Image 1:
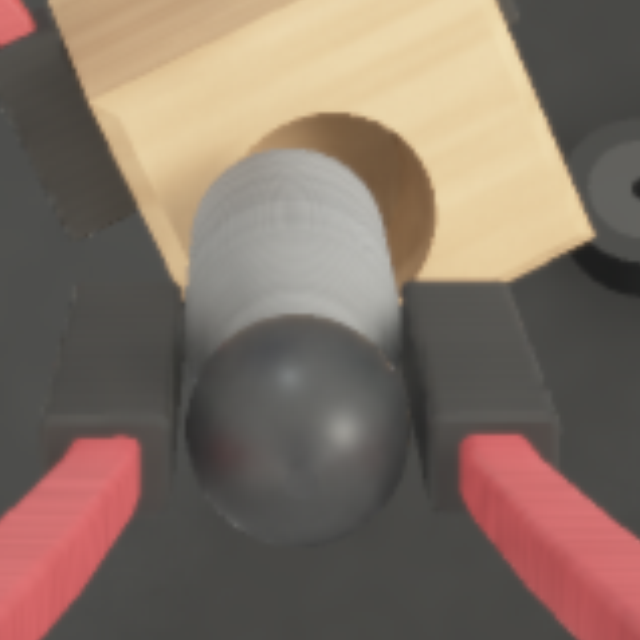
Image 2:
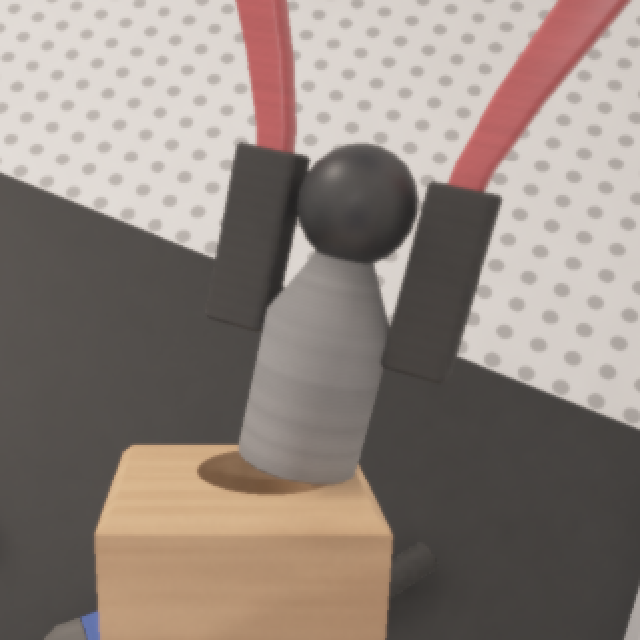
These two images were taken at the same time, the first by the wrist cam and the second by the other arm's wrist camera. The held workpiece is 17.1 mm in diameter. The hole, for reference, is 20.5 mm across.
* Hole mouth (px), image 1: (327, 222)
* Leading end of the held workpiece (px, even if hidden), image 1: (287, 238)
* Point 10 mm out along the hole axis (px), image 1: (355, 259)
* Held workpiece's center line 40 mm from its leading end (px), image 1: (299, 455)
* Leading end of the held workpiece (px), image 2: (295, 461)
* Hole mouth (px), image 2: (267, 470)
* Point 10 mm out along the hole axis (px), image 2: (268, 403)
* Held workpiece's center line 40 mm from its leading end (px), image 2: (364, 174)
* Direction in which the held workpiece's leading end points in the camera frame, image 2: [-0.19, 0.91, 0.36]
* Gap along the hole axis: 1.6 mm
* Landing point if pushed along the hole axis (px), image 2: (295, 472)
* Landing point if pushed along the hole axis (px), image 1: (283, 232)

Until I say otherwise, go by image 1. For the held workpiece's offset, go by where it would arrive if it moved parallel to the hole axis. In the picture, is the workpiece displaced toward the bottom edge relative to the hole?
Yes

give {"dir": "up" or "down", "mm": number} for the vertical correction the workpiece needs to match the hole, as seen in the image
{"dir": "up", "mm": 0.7}

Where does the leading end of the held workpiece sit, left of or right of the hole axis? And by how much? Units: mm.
Left, 4.1 mm

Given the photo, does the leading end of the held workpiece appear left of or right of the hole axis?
Left

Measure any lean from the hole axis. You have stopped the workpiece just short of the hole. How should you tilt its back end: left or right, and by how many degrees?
Right, 11°

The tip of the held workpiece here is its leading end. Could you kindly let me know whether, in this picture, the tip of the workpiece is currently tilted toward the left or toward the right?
The tip is tilted toward the right.

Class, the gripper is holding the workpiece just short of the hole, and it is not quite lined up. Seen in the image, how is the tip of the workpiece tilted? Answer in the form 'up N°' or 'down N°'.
up 2°

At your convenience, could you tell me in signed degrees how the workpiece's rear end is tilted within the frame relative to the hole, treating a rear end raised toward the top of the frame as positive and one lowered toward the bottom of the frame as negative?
-2°

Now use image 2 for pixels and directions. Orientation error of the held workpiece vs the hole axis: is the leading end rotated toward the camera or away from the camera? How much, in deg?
Away, 2°

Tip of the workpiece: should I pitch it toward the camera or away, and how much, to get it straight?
Toward, 2°
